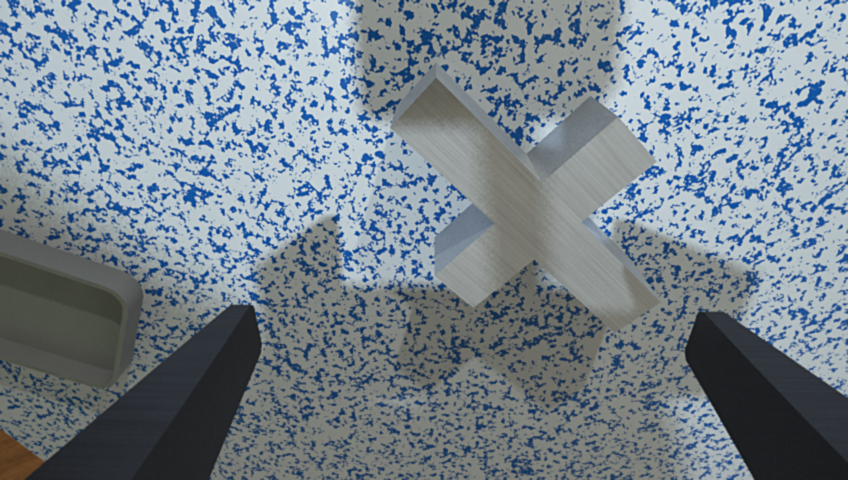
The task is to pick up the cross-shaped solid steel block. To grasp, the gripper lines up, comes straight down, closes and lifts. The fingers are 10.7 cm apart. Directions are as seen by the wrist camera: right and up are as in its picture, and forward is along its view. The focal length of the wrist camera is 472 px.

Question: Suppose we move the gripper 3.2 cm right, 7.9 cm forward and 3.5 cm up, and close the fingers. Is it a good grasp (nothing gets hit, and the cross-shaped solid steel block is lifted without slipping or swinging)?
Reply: Yes.

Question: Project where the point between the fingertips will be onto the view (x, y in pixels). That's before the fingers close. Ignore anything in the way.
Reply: (531, 207)

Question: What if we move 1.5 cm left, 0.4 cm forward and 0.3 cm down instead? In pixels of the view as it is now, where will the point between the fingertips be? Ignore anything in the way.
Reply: (413, 336)

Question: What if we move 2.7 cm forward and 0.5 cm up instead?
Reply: (463, 294)

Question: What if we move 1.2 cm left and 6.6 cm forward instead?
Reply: (423, 296)

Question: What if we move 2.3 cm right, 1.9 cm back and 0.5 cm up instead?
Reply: (594, 322)

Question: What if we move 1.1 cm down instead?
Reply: (472, 372)

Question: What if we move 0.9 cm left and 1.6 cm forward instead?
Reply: (436, 318)

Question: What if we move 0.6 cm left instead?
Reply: (449, 328)
